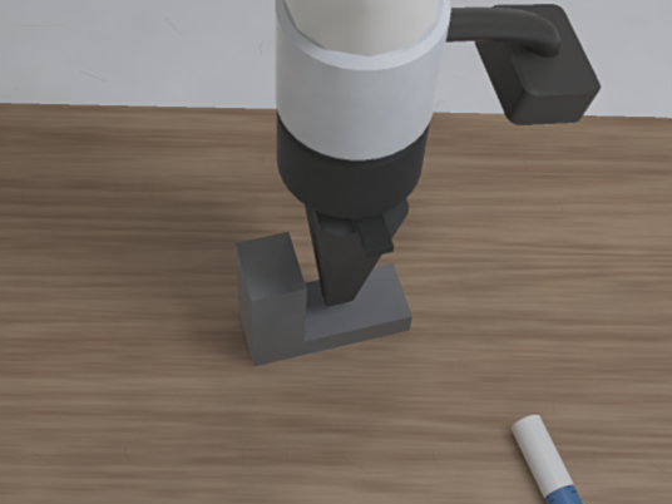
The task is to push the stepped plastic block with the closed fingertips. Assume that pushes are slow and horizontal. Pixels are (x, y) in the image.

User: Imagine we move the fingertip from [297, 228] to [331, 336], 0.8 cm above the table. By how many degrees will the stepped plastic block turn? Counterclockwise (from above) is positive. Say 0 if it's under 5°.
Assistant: -46
